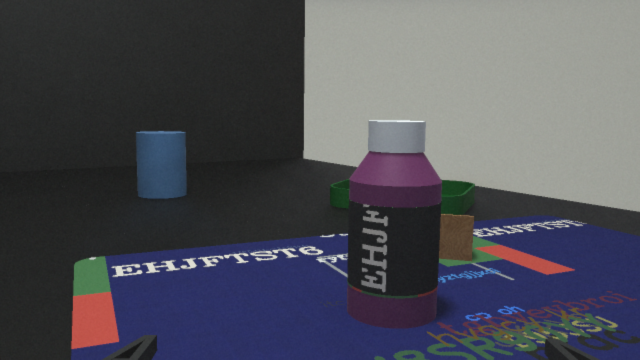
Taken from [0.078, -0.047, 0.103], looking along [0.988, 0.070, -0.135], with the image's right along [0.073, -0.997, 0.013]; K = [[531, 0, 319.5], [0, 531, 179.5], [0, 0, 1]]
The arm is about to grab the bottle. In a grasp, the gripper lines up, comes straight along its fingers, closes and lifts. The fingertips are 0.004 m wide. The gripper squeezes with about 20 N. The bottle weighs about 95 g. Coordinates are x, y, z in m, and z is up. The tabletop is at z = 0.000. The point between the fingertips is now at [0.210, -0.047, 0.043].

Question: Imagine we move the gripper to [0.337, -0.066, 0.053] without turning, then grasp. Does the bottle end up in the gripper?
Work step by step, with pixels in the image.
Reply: Open fingertips: [292, 210] and [497, 212]
Their height above the table: 0.053 m
Way in: clear.
The fingers overlap it by 0.017 m from their tips.
Width at the pads: 0.043 m
Once gripped, the pads press on it about 15° from head-on.
Weight: about 95 g
Center of mass: [393, 230]
The pads can hold that.
Answer: Yes.

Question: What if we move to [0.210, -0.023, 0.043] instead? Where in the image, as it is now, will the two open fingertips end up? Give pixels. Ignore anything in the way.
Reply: [69, 338] and [453, 342]

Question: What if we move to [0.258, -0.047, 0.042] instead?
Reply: [209, 283] and [497, 286]
